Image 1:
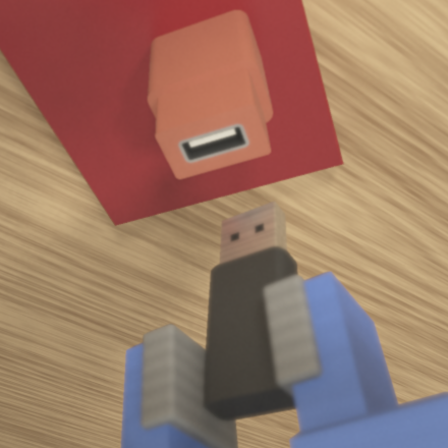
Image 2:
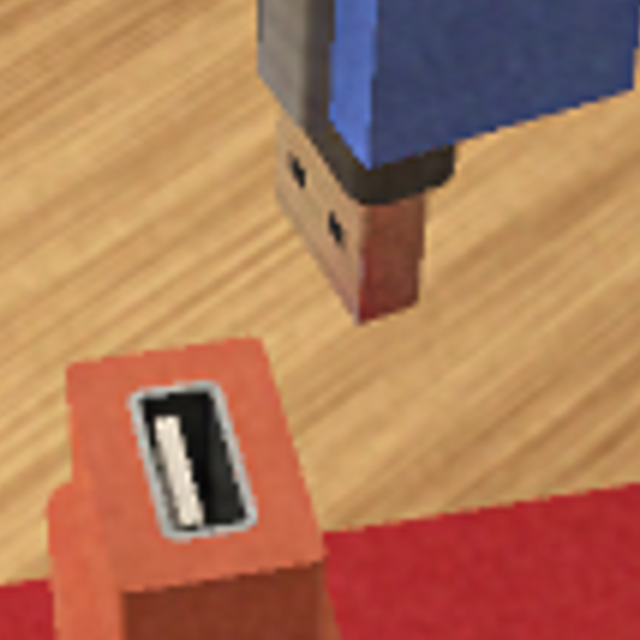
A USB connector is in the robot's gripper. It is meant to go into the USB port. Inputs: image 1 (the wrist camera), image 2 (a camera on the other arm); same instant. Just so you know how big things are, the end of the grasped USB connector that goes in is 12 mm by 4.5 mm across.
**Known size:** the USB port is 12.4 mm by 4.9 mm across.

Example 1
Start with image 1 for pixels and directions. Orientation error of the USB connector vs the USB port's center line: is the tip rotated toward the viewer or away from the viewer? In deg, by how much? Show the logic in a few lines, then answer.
Tip at [253, 217]
30 mm back along its center line: [252, 355]
If it were straight, that would be at [271, 352]
The difference has a component of 2.9 px away from the viewer
At about 3.36 px/mm, that's 2.9 / 3.36 = 0.9 mm
Its rear end leans asin(0.9 / 30) = 2° that way, so its tip points toward the viewer
=> Toward, 2°
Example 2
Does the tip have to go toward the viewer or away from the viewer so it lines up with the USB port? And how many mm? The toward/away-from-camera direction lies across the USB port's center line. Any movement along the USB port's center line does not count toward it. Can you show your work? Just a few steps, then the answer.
Image 1: tip at [253, 217], USB port at [213, 143]
Image 2: tip at [345, 252], USB port at [192, 459]
Let g be the gap along the axis, d the offset away from image 1's camera, and s the offset to the right in image 1
s ≈ 6.2 mm
In image 1 it looks 15.1 mm out along the axis: 0.63 g + 0.78 d - 0.03 s = 15.1
In image 2 it looks 10.1 mm across the axis (right is positive): 1.0 d + 0.05 s = 10.1
Solving: g = 12.1 mm, d = 9.8 mm
=> Toward, 9.8 mm
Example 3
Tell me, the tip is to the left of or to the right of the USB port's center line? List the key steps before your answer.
Tip at [253, 217], USB port at [213, 143]
Gap along the axis ≈ 12.3 mm
Pushed straight in, it lands at [247, 175]
Its miss has a component of 29.8 px to the right
Scale that way ≈ 4.82 px/mm
Offset = 29.8 / 4.82 = 6.2 mm
=> Right
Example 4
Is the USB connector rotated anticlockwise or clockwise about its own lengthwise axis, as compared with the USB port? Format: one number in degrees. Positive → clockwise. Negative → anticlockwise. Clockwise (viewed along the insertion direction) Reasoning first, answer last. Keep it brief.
Across its tip, its midline runs from [227, 226] to [280, 207]
Matched to the USB port, that would run from [224, 222] to [283, 211]
So it's rolled about 14° anticlockwise
=> -14
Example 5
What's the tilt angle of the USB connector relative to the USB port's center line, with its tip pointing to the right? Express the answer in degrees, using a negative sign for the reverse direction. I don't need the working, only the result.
+6
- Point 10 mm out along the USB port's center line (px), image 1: [216, 176]
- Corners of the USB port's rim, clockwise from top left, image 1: [181, 143], [239, 126], [246, 144], [189, 160]
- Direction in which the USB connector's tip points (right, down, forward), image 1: [0.11, -0.69, 0.71]
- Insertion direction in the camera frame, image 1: [0.01, -0.66, 0.75]
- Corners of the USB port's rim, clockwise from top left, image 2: [137, 398], [210, 387], [248, 522], [172, 534]
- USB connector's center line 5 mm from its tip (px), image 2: [348, 197]
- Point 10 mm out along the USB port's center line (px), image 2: [188, 345]
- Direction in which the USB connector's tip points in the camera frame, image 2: [-0.08, 0.61, 0.79]
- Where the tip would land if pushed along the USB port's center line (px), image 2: [343, 392]
